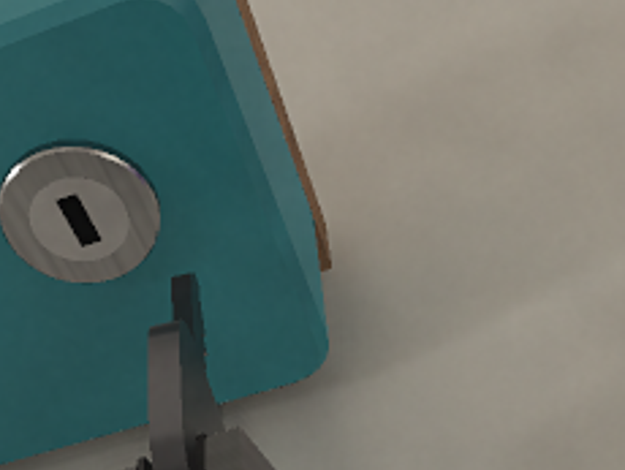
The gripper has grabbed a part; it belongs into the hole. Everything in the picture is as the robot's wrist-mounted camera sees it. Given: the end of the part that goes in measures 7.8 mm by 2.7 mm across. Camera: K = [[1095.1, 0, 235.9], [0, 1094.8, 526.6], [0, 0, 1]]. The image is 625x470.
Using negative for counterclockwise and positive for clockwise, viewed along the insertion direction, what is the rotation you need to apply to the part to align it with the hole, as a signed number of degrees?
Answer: -6°
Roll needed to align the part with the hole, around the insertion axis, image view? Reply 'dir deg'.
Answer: ccw 6
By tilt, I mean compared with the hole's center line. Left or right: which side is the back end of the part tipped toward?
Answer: Right
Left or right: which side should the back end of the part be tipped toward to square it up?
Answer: Left
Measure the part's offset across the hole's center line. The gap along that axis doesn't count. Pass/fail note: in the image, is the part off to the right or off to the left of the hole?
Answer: Off to the right
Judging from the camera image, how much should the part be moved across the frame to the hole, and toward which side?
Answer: 15 mm toward the left
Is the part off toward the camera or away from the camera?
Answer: away from the camera
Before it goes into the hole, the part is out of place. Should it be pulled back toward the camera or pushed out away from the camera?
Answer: Pulled back
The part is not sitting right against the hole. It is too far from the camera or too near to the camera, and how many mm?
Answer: Too far from the camera, by 3 mm.
